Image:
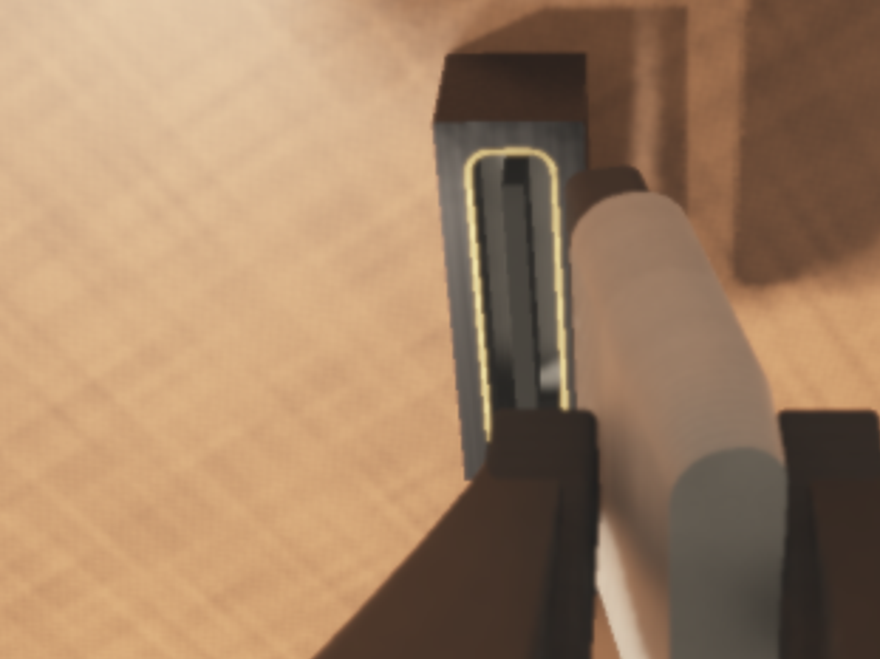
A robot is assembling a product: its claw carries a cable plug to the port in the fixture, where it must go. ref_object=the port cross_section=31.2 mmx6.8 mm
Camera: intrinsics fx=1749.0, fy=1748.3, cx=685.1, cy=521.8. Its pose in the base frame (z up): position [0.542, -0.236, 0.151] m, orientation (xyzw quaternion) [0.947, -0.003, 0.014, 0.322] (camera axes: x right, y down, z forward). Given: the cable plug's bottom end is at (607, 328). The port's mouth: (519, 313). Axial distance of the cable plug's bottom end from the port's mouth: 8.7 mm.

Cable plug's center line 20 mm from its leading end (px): (663, 470)
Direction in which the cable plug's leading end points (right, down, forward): [-0.25, -0.63, 0.74]
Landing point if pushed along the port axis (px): (608, 277)
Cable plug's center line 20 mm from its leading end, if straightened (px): (605, 465)
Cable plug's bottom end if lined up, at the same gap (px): (515, 365)

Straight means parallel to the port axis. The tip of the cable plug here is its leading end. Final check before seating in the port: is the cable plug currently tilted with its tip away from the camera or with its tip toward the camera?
It is tilted with its tip 1.6° toward the camera.

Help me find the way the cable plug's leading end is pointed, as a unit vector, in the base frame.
[-0.22, 0.05, -0.97]

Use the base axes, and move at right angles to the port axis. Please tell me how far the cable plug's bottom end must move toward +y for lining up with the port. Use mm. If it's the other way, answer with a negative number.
-3.6

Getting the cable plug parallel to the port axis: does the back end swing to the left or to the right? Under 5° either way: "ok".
Left

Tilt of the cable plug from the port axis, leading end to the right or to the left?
Left

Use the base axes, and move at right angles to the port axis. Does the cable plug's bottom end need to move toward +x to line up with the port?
No

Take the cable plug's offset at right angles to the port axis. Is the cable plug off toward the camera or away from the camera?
toward the camera

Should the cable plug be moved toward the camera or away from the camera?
away from the camera
